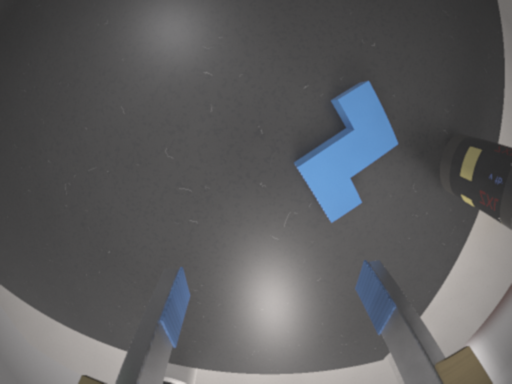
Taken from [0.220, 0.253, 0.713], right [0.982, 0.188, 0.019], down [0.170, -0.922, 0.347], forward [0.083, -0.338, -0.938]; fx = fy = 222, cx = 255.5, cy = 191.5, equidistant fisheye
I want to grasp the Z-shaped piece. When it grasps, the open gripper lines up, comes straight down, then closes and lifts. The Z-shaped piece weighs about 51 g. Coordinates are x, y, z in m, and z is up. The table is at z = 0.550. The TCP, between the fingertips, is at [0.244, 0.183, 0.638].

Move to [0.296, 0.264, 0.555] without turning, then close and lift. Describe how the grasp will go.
It's held firmly, and lifts cleanly.

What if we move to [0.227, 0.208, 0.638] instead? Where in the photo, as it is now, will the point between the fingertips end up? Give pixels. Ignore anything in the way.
[249, 232]

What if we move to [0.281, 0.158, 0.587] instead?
[309, 264]

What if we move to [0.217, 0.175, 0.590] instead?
[224, 234]

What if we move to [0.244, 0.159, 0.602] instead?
[262, 271]

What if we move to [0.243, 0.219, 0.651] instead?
[301, 230]

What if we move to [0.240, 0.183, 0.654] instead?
[269, 308]

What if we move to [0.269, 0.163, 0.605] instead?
[301, 273]
